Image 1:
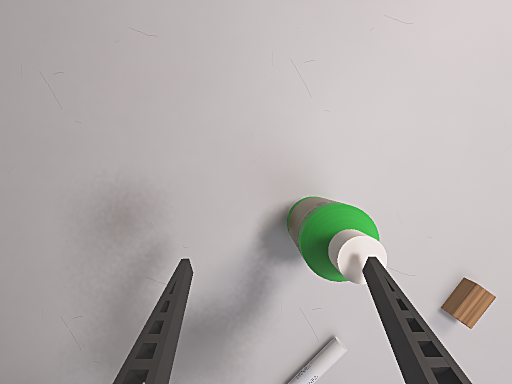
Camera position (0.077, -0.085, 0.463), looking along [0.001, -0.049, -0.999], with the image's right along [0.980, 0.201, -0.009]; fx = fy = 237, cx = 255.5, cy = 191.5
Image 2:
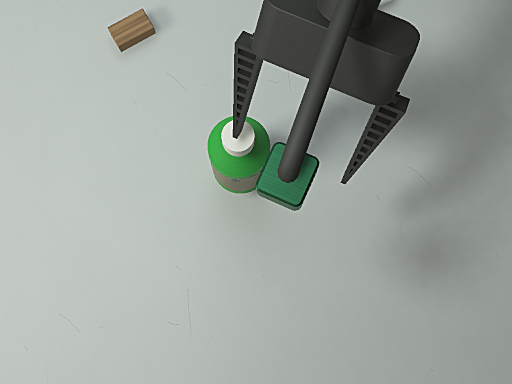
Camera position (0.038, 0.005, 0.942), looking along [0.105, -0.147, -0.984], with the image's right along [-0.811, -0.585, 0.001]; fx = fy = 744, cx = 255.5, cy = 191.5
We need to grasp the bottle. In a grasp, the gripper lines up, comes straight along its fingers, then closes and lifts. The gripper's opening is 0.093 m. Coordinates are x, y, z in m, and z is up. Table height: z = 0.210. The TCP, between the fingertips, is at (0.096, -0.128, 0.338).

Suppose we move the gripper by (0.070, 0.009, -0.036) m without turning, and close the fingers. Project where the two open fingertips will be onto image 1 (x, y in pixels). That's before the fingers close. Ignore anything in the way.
(308, 254) and (444, 253)

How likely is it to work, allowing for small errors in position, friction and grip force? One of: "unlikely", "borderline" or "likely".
borderline
